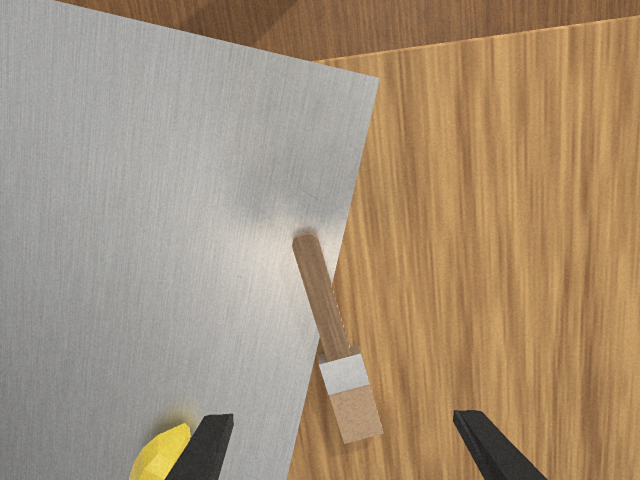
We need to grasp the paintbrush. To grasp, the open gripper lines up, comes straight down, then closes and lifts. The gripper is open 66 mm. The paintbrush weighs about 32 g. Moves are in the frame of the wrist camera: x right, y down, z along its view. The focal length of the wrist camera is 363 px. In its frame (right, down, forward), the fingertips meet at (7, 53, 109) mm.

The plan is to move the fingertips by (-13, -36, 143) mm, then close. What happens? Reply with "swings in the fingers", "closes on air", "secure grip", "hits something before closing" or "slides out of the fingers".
secure grip
